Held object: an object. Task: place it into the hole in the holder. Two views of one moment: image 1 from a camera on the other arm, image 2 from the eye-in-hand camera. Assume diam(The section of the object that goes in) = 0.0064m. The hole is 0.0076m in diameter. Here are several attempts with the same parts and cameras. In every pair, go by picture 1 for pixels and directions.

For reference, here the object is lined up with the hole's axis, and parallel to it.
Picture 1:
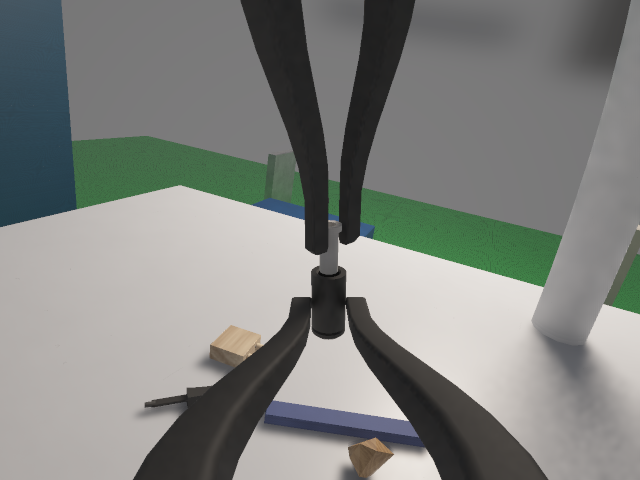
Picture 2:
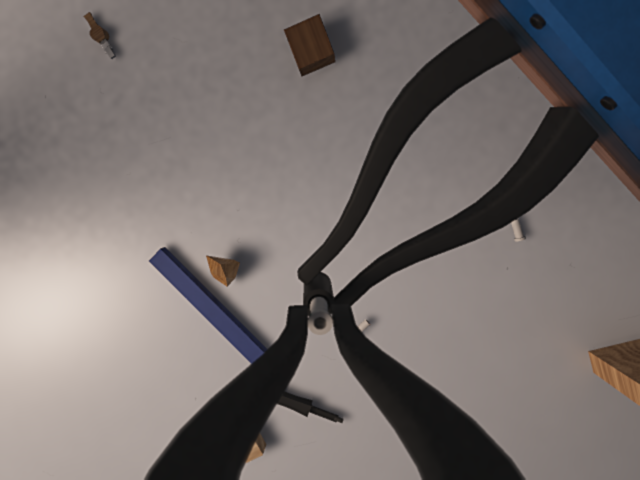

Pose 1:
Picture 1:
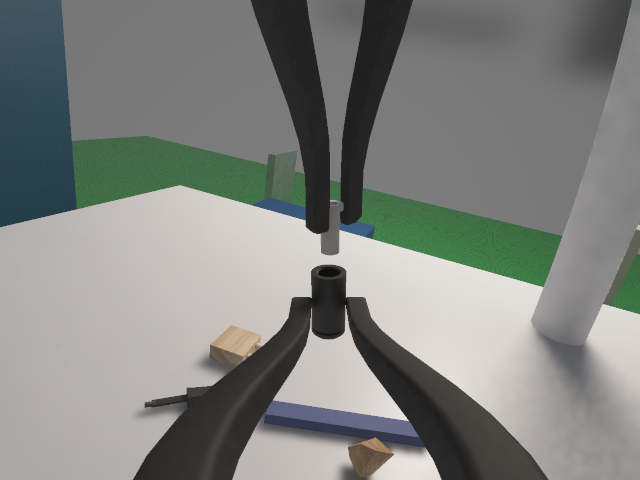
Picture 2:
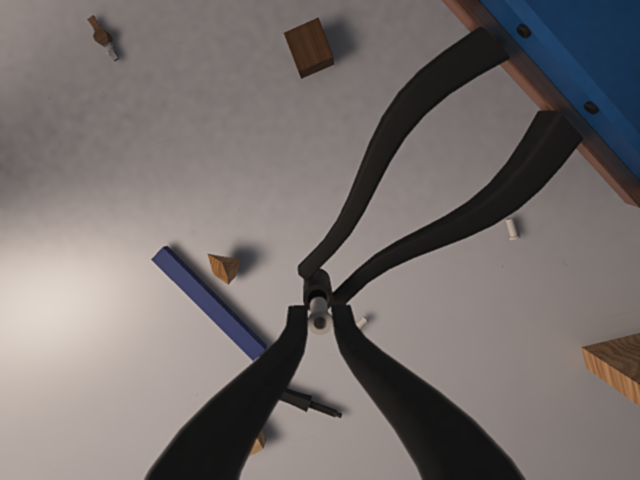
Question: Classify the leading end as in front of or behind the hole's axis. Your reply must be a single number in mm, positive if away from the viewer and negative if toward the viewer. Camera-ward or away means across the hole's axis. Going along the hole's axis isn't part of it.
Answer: 0
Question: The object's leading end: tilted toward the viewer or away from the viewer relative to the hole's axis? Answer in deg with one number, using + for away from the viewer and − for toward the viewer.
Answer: 0
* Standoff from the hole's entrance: 8 mm

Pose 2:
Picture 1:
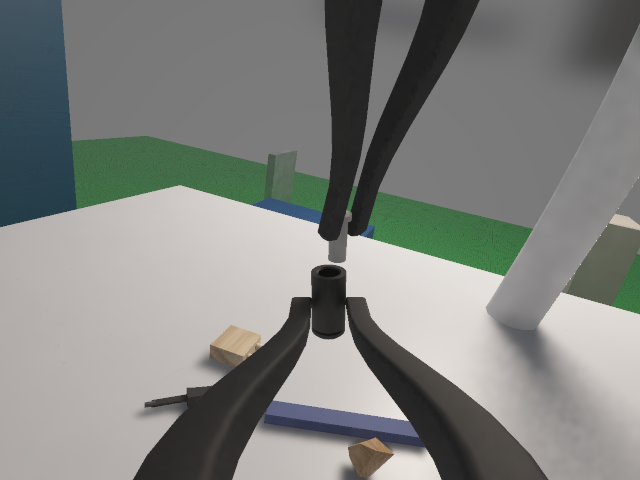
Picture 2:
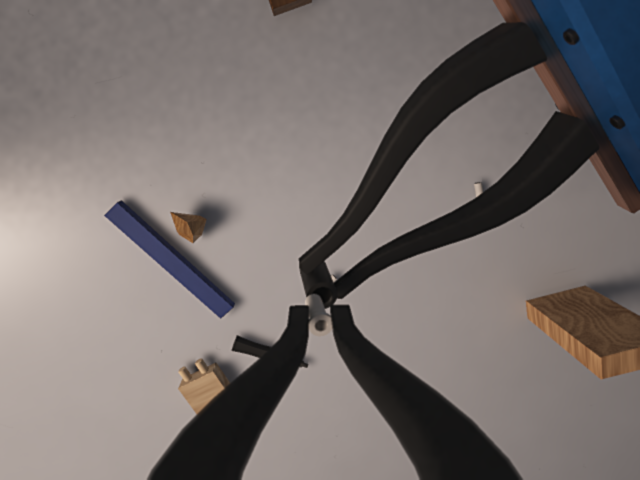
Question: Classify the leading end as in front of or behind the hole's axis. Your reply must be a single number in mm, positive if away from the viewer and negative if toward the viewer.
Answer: 3
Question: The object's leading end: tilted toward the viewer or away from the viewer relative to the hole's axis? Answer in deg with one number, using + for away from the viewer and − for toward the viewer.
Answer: 2
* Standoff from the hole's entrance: 4 mm
